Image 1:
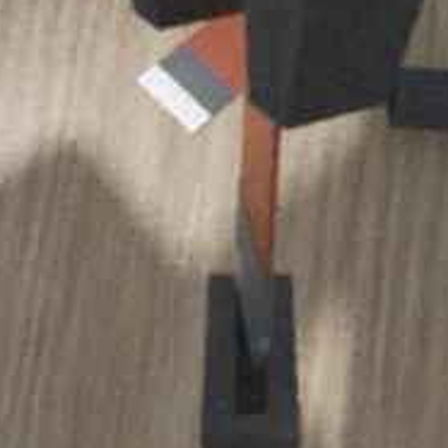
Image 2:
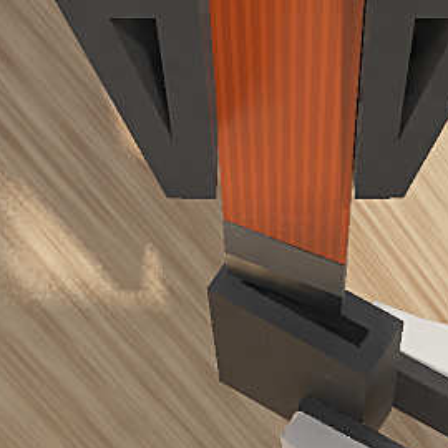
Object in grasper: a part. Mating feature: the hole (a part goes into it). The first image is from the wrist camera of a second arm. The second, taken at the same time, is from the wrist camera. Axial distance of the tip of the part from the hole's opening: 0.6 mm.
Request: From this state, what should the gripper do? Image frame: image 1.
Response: Tilt the part's tail end 2° left, pivoting on its tip. Twist it 8° clockwise, as seen from its tail end. Move the part 2.4 mm closer to the camera. Then slide it straight in.
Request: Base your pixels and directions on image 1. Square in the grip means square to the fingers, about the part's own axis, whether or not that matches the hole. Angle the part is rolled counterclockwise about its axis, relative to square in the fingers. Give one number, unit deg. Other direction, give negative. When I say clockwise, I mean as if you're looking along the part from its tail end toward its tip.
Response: -24
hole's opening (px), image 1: (250, 348)
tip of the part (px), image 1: (249, 322)
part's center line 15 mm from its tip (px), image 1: (257, 168)
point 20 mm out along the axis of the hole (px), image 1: (250, 134)
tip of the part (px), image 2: (284, 291)
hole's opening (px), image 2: (304, 304)
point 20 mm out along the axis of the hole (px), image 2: (304, 203)
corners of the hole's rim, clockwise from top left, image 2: (252, 264), (369, 328), (358, 345), (241, 280)
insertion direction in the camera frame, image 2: [0.01, 0.35, 0.94]
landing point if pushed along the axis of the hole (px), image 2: (284, 293)
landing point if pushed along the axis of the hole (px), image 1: (249, 328)
